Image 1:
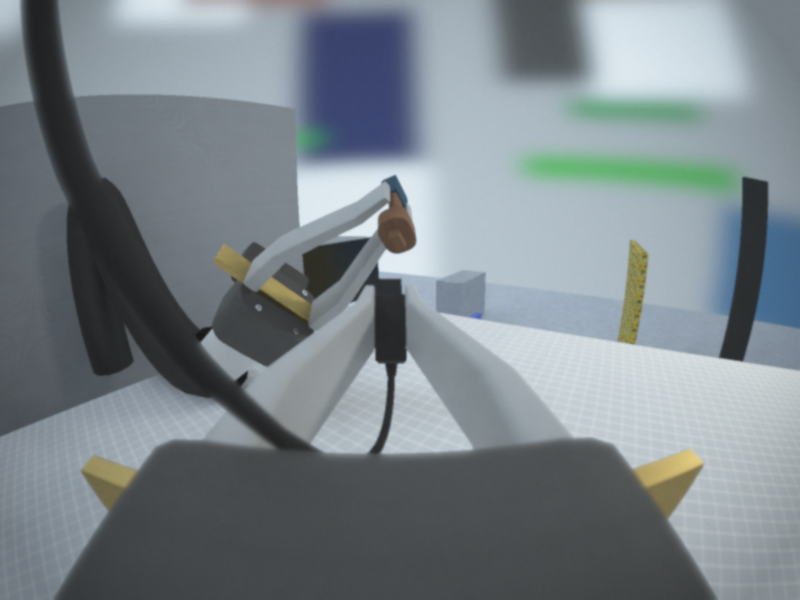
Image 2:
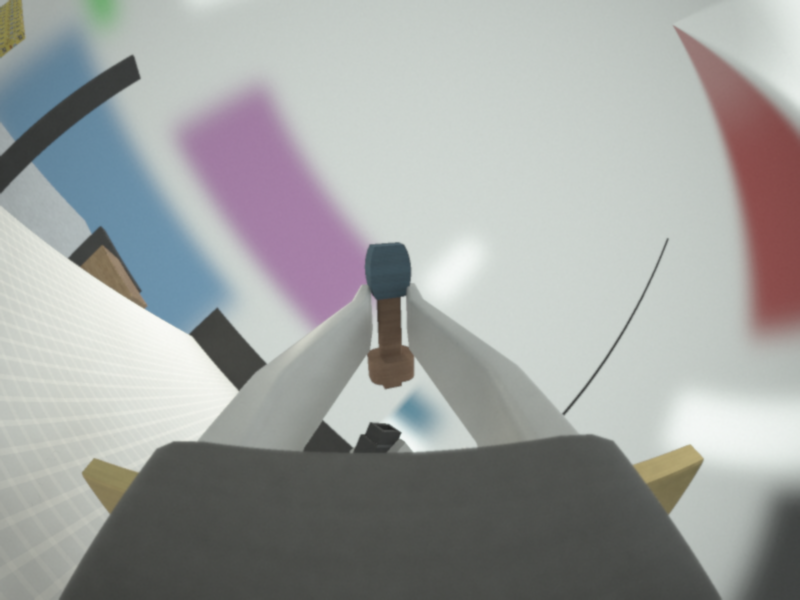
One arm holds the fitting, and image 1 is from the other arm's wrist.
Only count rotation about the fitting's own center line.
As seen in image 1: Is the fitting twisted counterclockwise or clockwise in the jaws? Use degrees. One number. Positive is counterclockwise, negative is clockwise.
-17
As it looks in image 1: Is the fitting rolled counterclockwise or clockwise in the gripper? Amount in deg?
Clockwise, 17°
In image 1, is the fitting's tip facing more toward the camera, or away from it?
Toward
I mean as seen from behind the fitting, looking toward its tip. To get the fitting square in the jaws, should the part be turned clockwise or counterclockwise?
Clockwise
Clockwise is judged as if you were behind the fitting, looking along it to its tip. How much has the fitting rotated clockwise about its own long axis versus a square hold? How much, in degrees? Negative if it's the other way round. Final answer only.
-17
